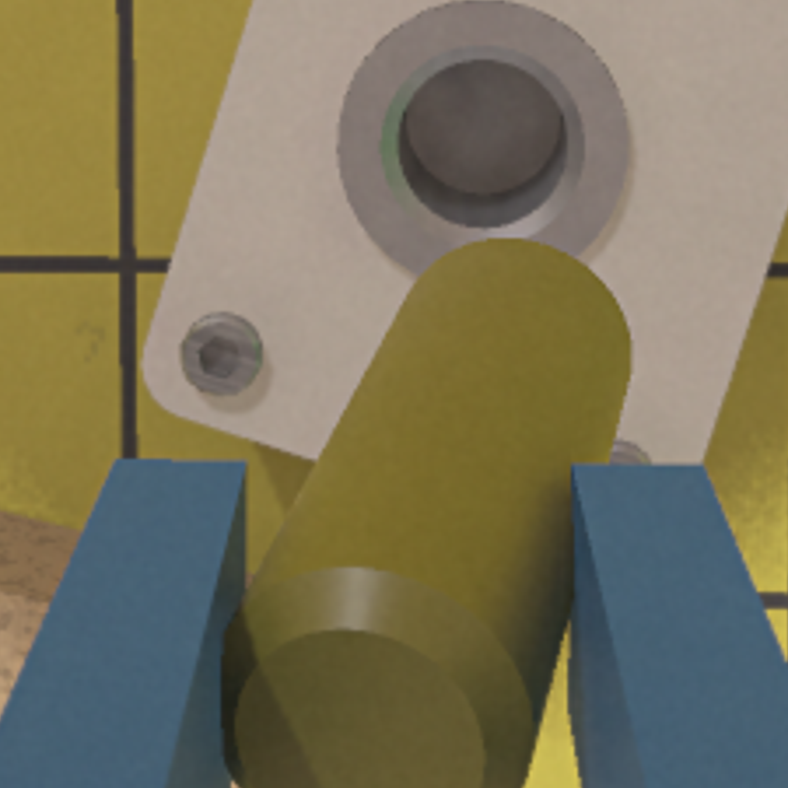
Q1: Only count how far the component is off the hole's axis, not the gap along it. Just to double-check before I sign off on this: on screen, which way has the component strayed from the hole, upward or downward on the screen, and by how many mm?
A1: Downward, 3.3 mm

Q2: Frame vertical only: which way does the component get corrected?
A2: Toward the top

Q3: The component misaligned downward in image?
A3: Yes

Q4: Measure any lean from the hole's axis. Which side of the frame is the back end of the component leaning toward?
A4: Left

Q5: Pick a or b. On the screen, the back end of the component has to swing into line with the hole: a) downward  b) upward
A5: b

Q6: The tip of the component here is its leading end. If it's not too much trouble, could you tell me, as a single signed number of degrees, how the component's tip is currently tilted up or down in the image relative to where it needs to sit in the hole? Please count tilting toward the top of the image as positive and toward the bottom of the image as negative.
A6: +10°

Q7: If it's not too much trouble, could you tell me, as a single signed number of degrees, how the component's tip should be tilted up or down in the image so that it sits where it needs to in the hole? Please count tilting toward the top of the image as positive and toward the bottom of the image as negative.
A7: -10°

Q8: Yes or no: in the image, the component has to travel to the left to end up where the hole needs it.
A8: Yes

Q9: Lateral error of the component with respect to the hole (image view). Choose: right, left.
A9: Right
